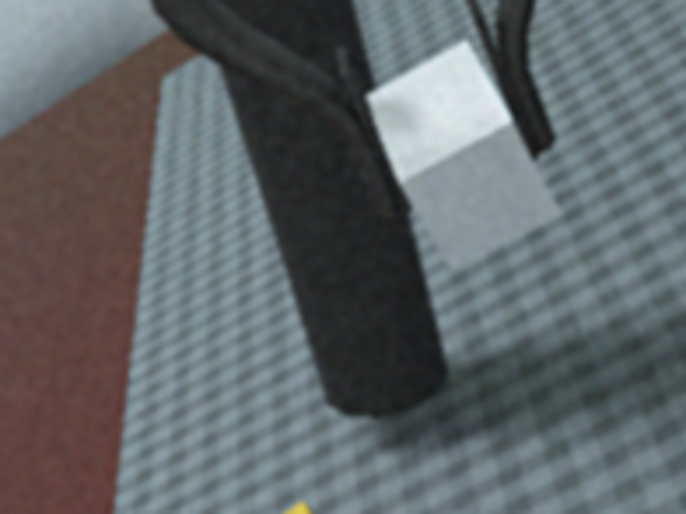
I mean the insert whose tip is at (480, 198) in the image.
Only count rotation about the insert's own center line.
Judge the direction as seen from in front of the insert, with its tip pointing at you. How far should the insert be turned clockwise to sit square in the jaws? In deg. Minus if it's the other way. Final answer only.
5

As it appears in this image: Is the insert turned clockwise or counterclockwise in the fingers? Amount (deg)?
5° counterclockwise

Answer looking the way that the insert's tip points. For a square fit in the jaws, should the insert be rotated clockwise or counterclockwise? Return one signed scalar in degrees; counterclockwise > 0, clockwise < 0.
5
